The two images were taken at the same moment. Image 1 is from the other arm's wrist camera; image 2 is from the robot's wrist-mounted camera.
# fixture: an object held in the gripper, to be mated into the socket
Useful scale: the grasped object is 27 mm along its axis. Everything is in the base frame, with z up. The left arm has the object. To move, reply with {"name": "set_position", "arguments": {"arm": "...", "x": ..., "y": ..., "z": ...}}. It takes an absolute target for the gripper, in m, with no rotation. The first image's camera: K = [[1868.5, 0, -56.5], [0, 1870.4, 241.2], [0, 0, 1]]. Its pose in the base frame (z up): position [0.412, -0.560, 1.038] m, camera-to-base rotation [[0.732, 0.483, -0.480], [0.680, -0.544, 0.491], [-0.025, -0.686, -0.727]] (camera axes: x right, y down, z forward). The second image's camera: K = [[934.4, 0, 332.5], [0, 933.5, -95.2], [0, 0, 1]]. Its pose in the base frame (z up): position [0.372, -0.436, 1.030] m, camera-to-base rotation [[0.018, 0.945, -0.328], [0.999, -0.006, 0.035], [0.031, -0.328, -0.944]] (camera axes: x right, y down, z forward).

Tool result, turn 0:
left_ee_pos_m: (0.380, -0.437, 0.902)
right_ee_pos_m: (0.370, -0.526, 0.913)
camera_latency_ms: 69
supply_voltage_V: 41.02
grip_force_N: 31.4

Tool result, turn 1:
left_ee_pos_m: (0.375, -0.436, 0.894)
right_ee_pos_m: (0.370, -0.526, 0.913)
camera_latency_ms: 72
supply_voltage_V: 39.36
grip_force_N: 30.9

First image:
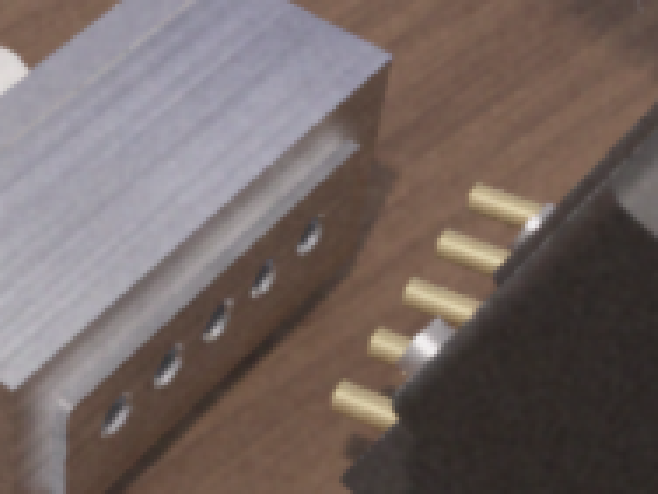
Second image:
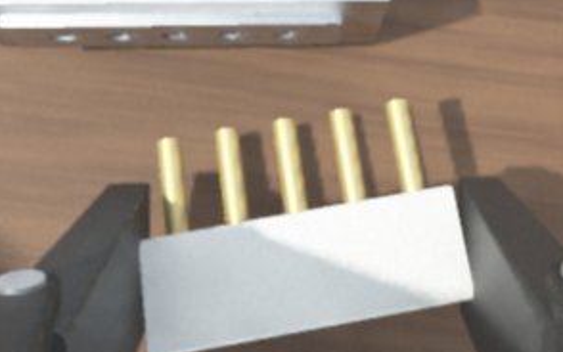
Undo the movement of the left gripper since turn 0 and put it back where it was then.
{"name": "set_position", "arguments": {"arm": "left", "x": 0.380, "y": -0.437, "z": 0.902}}
